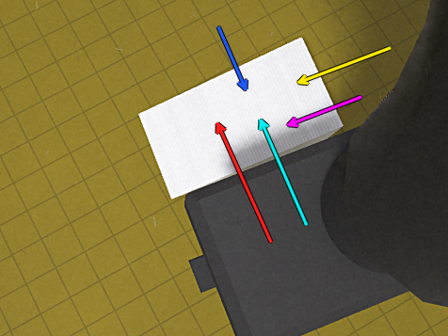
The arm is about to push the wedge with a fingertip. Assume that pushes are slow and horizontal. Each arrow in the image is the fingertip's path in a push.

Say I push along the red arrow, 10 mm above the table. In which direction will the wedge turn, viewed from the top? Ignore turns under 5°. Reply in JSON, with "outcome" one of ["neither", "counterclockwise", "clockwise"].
{"outcome": "clockwise"}
